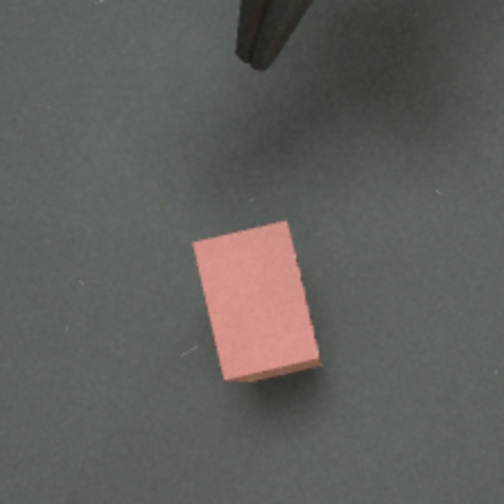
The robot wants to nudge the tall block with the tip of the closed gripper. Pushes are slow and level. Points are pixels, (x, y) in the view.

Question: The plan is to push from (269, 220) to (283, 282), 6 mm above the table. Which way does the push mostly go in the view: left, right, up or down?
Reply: down

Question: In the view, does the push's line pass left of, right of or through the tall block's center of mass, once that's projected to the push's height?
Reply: Right of it

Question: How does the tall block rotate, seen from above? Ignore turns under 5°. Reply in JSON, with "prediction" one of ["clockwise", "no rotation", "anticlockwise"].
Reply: {"prediction": "clockwise"}
